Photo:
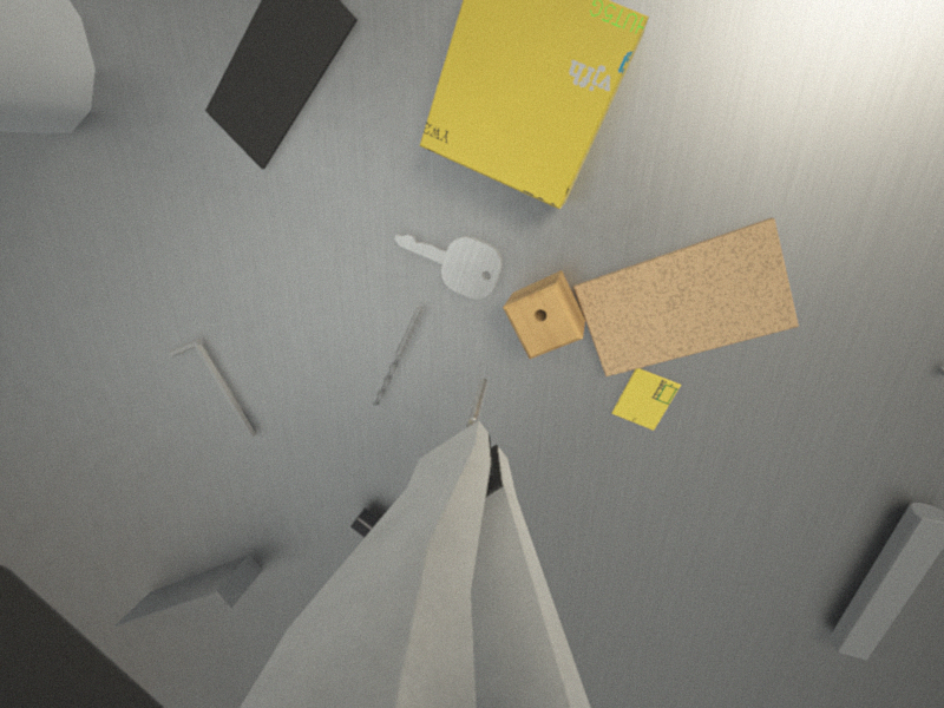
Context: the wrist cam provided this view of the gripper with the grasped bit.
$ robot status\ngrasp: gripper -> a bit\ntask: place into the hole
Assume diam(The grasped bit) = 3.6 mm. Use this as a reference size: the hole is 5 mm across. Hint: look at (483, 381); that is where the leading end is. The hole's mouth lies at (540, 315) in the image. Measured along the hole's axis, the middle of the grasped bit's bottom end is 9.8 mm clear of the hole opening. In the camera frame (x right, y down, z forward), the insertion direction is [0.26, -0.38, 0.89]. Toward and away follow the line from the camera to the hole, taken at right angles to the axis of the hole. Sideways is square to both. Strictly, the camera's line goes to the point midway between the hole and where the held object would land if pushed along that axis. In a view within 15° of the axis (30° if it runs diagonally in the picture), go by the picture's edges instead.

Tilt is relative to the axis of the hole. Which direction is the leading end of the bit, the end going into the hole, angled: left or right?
left

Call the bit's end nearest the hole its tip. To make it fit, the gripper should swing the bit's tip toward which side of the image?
Right

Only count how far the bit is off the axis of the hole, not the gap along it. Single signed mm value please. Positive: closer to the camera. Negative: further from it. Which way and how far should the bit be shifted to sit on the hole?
31.5

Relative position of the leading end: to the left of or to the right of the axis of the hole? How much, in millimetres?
8.6 mm left

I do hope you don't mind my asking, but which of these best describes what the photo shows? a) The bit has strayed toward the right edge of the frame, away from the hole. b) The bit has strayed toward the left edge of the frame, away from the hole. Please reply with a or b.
b
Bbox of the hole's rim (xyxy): [534, 309, 547, 321]
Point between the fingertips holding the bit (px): (463, 458)
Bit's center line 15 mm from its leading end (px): (478, 402)
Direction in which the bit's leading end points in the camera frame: [0.16, -0.46, 0.87]
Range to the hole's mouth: 17.9 cm
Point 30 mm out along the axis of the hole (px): (529, 344)
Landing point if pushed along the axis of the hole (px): (489, 371)
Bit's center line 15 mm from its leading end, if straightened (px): (474, 399)
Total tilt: 7.2 deg
